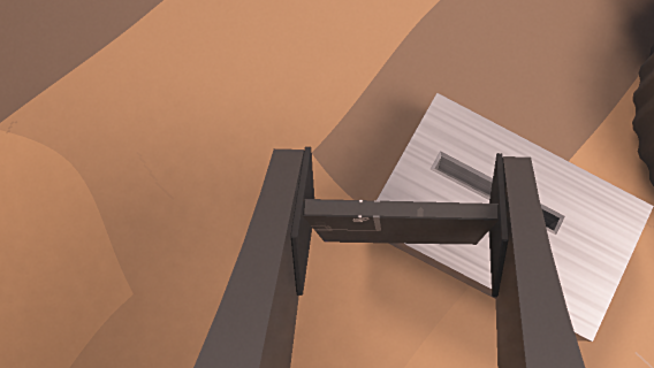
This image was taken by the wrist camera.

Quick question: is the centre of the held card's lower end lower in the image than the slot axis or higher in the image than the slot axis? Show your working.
Leading end at [401, 236], slot at [498, 192]
Gap along the axis ≈ 13.9 mm
Pushed straight in, it lands at [401, 245]
Its miss has a component of 54.4 px down in the image
Scale that way ≈ 5.6 px/mm
Offset = 54.4 / 5.6 = 9.7 mm
Answer: Lower

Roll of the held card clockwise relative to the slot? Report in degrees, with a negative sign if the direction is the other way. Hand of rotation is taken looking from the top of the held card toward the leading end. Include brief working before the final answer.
Across its leading end, its midline runs from [324, 235] to [476, 238]
Matched to the slot, that would run from [334, 202] to [468, 271]
So it's rolled about 26° counterclockwise
Answer: -26

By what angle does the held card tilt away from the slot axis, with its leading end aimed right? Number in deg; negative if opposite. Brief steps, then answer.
Leading end at [401, 236]
30 mm back along its center line: [402, 211]
If it were straight, that would be at [402, 211]
The difference has a component of 0.0 px right
At about 8.02 px/mm, that's 0.0 / 8.02 = 0.0 mm
Its top leans asin(0.0 / 30) = 0° that way
Answer: 0

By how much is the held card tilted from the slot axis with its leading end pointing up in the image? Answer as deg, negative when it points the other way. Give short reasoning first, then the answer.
Leading end at [401, 236]
30 mm back along its center line: [402, 211]
If it were straight, that would be at [402, 211]
The difference has a component of 0.0 px down in the image
At about 7.91 px/mm, that's 0.0 / 7.91 = 0.0 mm
Its top leans asin(0.0 / 30) = 0° that way
Answer: 0
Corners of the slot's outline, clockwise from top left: [441, 155], [560, 217], [554, 230], [434, 167]
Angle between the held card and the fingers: 59°
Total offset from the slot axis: 19.5 mm
